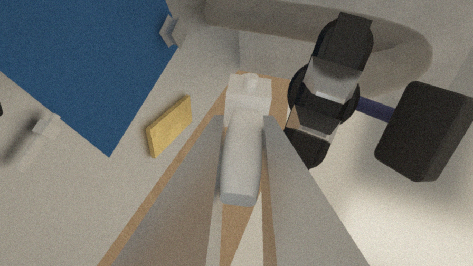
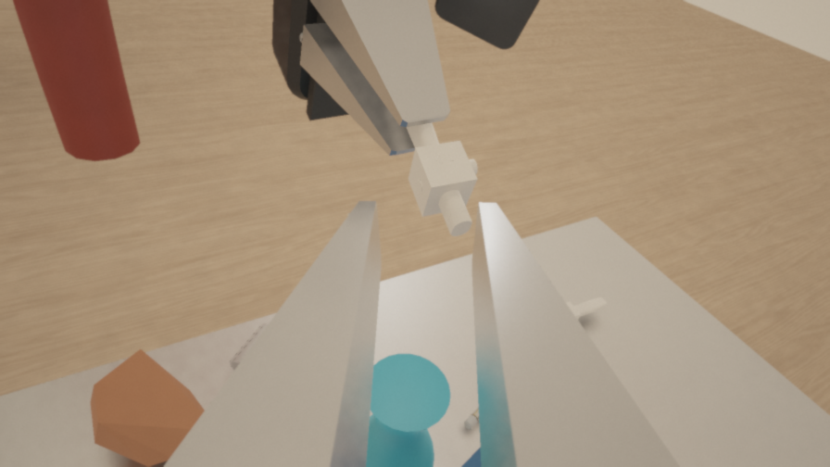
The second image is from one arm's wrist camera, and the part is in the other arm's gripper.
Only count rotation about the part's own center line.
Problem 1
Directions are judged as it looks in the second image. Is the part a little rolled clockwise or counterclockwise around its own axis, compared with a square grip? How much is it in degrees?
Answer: counterclockwise, 6 degrees
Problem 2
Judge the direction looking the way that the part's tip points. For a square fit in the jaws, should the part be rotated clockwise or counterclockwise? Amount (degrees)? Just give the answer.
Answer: counterclockwise, 6 degrees
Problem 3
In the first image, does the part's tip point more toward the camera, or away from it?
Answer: away
